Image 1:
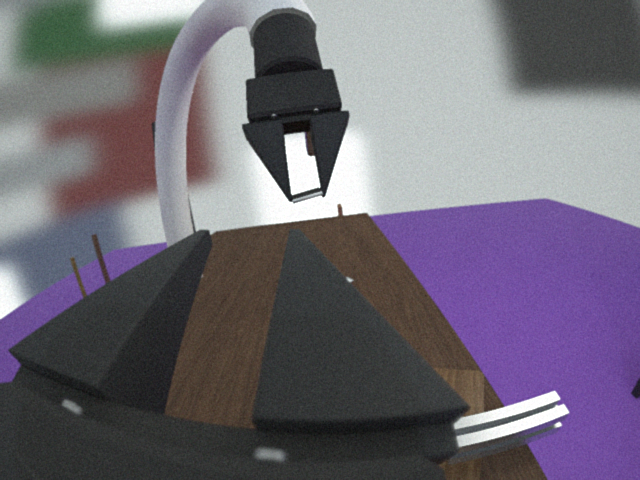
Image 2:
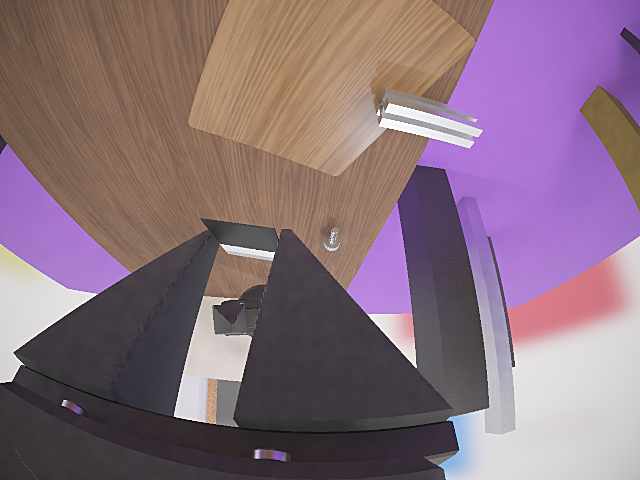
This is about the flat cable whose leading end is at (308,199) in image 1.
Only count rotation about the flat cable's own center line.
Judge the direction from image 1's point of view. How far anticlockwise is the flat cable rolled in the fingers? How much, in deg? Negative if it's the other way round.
8.7
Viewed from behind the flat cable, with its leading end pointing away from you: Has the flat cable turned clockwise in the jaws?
yes
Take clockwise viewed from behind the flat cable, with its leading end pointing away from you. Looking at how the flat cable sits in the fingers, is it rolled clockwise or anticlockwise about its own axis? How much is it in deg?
clockwise, 8.7 deg
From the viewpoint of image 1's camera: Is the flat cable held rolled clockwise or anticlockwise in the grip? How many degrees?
anticlockwise, 8.7 deg
